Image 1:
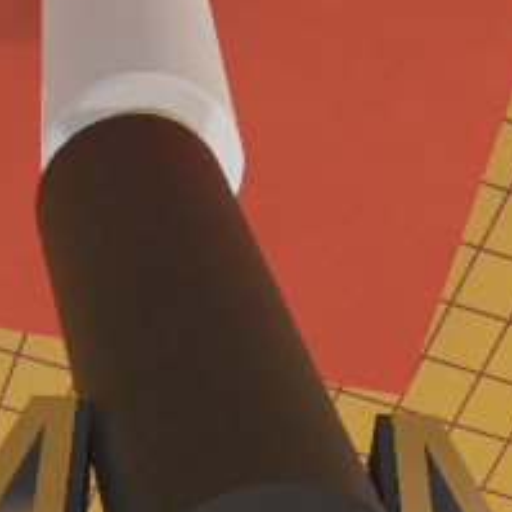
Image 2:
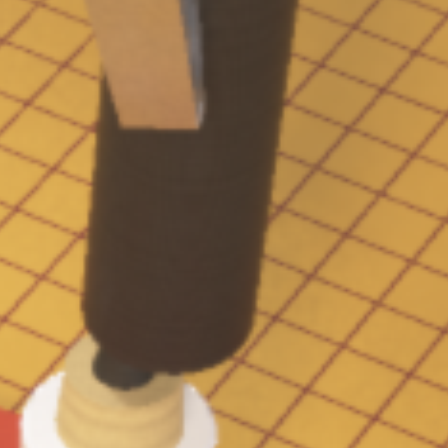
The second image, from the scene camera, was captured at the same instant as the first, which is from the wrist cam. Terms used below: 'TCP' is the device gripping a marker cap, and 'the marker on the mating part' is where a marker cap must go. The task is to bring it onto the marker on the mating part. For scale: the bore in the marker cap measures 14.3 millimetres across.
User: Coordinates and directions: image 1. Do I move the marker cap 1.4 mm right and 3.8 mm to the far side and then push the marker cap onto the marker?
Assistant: Not yet. Swing the marker cap's tail end 6° left, pivoting on its leading end. Then make that move, and push it straight on.
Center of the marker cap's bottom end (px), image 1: [130, 202]
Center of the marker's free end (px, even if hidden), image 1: [149, 231]
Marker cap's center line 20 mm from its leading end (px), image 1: [167, 309]
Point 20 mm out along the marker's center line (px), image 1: [161, 345]
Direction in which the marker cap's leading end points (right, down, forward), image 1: [-0.13, -0.49, 0.86]
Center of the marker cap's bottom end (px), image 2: [167, 311]
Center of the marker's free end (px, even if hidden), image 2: [126, 329]
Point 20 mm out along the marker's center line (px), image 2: [139, 175]
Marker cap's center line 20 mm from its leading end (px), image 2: [183, 171]
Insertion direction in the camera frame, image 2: [-0.03, 0.67, 0.74]
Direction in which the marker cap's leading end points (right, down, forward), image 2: [-0.04, 0.59, 0.81]
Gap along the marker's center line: 1.7 mm
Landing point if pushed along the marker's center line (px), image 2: [166, 323]
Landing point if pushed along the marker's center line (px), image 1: [129, 194]
